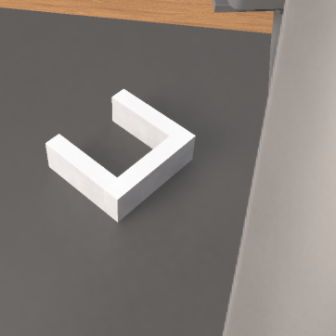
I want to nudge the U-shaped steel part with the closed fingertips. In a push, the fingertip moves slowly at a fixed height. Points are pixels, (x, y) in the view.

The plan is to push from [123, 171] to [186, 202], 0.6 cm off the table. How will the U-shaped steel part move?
It slides, and turns counterclockwise by about 15° (seen from above).
